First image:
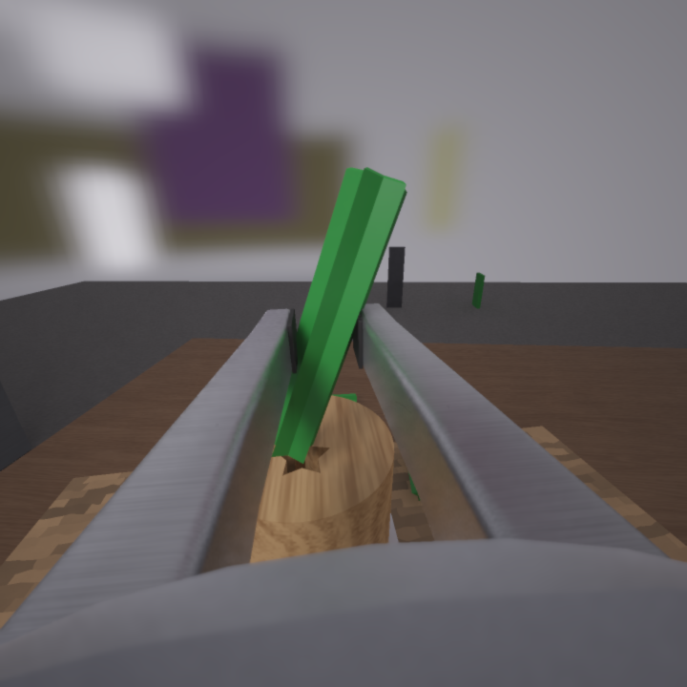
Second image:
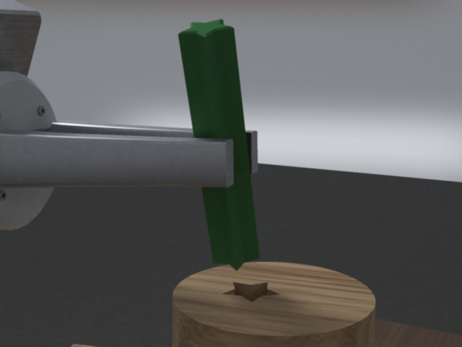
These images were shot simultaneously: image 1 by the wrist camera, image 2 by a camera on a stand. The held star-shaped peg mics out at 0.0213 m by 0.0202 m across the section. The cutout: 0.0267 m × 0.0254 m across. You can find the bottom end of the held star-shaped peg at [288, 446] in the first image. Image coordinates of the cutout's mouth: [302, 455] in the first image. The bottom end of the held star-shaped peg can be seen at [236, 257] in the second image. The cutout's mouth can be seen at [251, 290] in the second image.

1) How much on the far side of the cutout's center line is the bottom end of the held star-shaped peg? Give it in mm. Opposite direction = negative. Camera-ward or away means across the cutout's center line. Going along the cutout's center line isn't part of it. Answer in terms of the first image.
-8.0
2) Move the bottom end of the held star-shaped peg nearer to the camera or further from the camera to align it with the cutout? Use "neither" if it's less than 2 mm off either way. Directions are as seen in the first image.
further
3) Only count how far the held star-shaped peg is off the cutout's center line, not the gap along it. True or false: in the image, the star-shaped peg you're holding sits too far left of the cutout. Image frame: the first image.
True
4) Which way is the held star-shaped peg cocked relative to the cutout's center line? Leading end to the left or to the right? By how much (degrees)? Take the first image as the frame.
left, 19 degrees
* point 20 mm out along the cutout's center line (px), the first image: [299, 420]
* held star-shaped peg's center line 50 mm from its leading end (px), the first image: [323, 343]
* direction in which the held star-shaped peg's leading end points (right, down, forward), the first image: [-0.32, 0.89, 0.34]
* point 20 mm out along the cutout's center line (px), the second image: [251, 248]
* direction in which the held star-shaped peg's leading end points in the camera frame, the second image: [0.11, 0.87, 0.48]
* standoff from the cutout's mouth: 13.1 mm
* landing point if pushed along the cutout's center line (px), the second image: [236, 285]
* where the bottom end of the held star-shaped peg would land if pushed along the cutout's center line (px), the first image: [290, 470]
